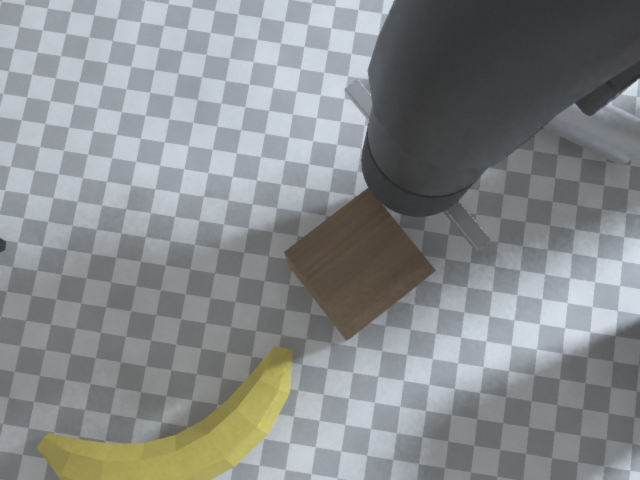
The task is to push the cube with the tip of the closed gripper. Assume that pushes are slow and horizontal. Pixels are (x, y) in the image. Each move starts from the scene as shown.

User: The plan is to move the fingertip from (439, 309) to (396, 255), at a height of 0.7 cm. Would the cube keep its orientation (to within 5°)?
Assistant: No.

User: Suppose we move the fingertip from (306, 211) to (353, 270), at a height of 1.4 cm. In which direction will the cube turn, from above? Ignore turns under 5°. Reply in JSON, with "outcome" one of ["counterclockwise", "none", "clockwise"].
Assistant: {"outcome": "none"}

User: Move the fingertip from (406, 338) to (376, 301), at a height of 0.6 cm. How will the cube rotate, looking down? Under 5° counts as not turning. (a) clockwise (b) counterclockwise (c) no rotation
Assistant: c

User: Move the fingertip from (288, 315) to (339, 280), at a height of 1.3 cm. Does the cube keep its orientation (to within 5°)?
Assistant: Yes

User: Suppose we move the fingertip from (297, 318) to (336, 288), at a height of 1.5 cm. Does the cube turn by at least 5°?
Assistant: No.

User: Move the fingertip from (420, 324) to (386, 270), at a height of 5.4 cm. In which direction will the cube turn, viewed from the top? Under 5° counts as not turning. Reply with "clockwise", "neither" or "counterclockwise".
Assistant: counterclockwise

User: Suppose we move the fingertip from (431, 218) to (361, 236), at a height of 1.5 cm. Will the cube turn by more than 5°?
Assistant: Yes.

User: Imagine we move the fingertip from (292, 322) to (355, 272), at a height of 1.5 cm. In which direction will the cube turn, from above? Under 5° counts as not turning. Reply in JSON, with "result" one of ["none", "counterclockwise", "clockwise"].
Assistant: {"result": "none"}

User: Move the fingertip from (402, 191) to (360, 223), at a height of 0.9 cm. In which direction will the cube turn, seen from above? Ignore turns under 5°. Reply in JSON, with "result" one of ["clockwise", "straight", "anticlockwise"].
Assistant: {"result": "anticlockwise"}

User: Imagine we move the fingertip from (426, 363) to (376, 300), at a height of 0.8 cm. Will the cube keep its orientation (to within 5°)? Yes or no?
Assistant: Yes

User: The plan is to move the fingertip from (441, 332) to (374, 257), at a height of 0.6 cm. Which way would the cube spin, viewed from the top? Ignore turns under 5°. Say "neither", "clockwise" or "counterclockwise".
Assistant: counterclockwise

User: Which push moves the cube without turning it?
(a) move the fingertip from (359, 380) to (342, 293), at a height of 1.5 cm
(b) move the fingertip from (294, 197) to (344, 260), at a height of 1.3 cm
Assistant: (b)
